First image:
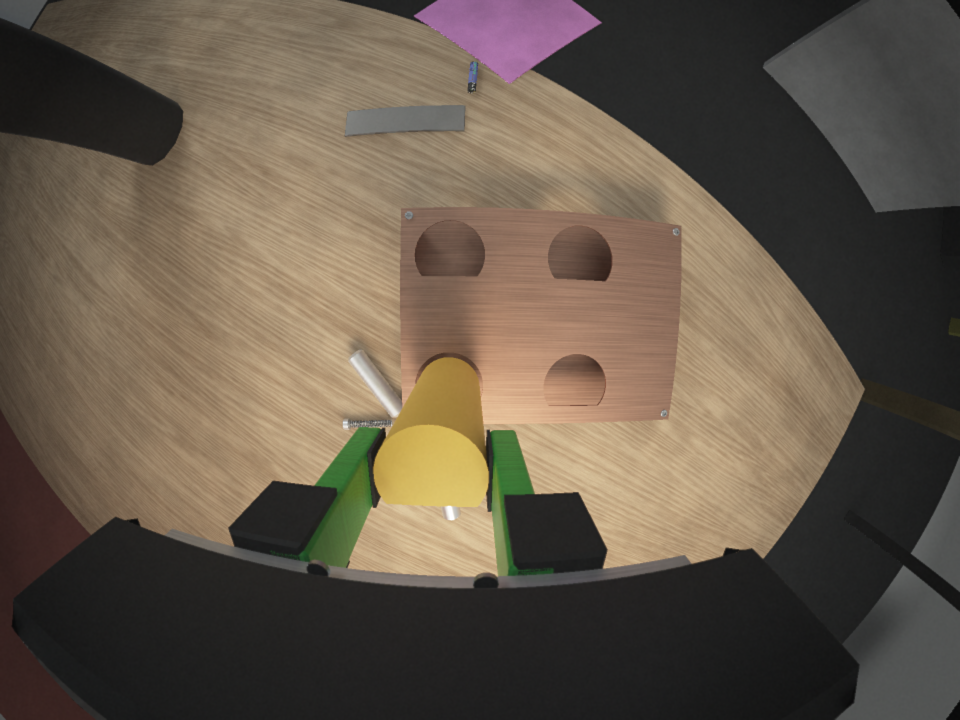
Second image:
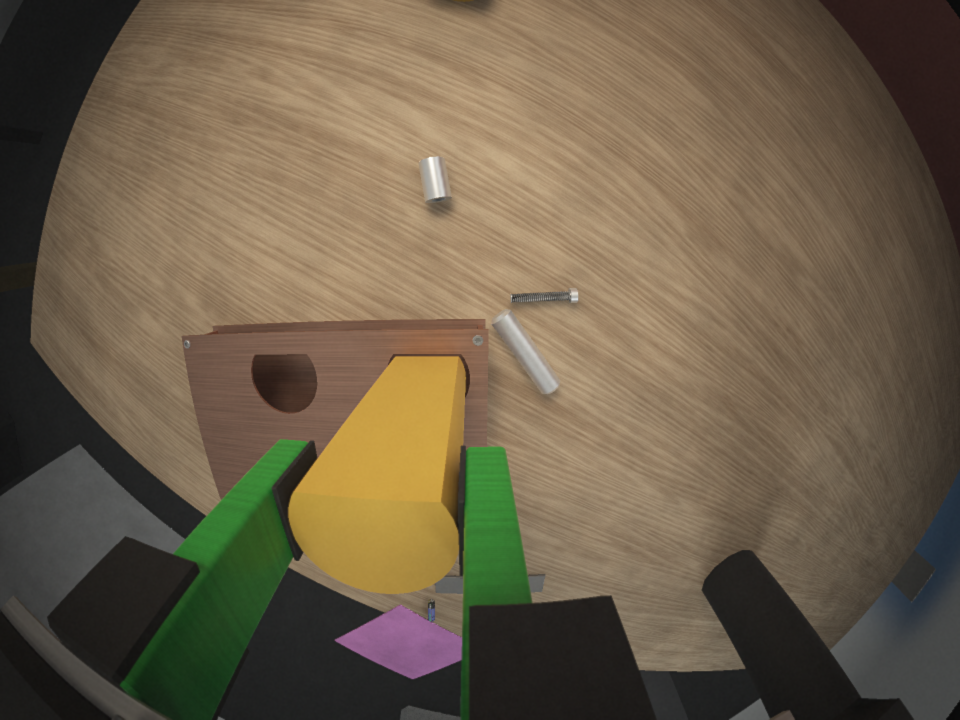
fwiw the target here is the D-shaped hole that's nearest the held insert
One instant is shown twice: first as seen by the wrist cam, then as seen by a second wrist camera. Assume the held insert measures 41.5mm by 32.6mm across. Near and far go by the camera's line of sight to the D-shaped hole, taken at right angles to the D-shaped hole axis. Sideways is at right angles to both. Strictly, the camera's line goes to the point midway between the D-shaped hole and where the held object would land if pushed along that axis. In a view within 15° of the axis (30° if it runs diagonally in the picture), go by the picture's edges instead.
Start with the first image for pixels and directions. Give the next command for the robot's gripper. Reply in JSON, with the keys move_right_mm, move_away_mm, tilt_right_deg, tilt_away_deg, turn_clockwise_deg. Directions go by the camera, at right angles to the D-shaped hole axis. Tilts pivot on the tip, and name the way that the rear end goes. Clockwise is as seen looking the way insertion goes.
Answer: {"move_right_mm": -0.2, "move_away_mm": -1.0, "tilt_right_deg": 0, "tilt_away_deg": 0, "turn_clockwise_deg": 0}
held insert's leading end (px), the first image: [449, 387]
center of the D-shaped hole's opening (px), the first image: [449, 385]
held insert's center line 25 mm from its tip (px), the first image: [446, 397]
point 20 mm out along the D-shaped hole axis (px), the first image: [447, 394]
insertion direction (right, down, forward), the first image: [0.00, -0.18, 0.98]
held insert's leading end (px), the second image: [427, 377]
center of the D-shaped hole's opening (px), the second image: [427, 379]
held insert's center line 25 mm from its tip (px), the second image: [421, 393]
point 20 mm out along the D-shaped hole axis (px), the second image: [423, 391]
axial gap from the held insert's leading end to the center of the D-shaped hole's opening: 0 mm
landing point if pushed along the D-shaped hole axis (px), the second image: [427, 377]
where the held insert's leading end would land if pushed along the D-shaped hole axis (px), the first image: [449, 387]
